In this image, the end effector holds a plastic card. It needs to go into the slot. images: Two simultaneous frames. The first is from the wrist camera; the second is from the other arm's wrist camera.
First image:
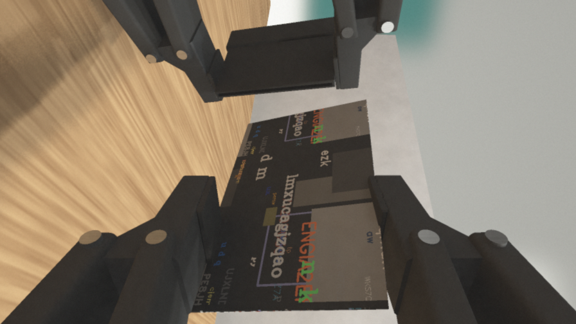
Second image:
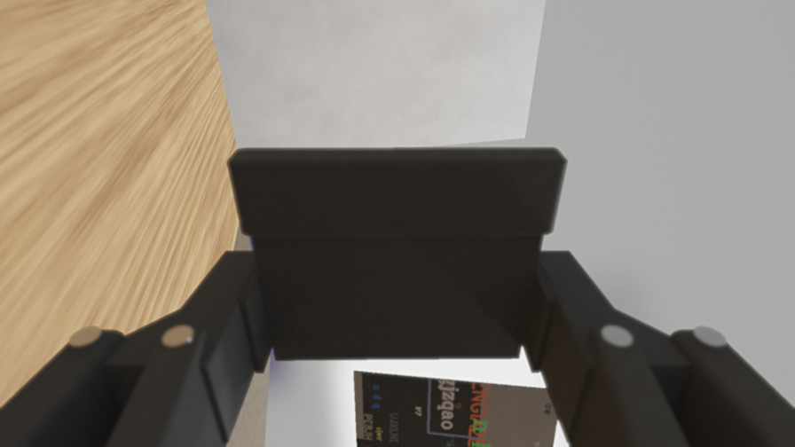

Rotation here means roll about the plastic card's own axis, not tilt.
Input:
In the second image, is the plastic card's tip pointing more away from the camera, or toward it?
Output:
Toward

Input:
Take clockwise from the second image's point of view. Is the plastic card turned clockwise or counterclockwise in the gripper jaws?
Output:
Clockwise

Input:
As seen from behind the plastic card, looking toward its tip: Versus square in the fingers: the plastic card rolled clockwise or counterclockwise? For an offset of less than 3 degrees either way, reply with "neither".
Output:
Counterclockwise
